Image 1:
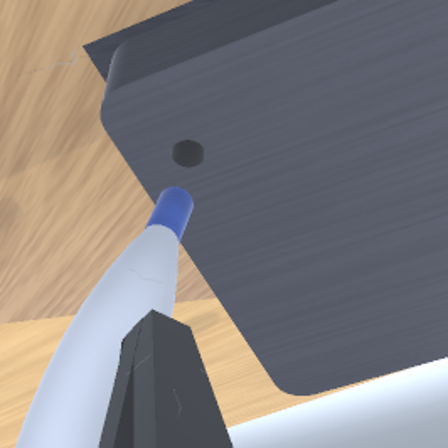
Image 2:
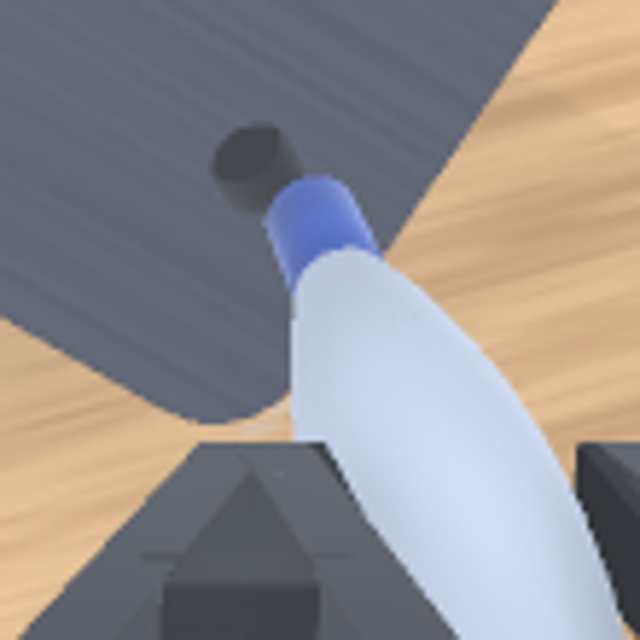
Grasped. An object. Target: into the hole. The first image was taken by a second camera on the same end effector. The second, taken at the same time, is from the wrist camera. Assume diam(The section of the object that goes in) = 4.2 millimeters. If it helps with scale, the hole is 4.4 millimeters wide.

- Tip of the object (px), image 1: (176, 200)
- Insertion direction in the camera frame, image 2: [0.00, -0.37, 0.93]
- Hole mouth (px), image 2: (257, 169)
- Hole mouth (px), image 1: (188, 153)
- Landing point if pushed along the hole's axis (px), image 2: (283, 177)
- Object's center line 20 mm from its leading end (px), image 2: (409, 443)
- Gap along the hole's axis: 7.8 mm
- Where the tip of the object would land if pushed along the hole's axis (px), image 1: (180, 159)

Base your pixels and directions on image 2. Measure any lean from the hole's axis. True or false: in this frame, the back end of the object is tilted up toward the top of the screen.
False

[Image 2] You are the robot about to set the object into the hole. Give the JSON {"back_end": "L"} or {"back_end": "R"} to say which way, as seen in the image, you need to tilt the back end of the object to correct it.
{"back_end": "L"}

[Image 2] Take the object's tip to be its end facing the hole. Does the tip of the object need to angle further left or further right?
Further right
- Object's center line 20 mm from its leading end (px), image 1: (123, 325)
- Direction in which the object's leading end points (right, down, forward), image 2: [-0.05, -0.56, 0.83]
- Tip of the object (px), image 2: (310, 216)
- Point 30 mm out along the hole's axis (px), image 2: (374, 348)
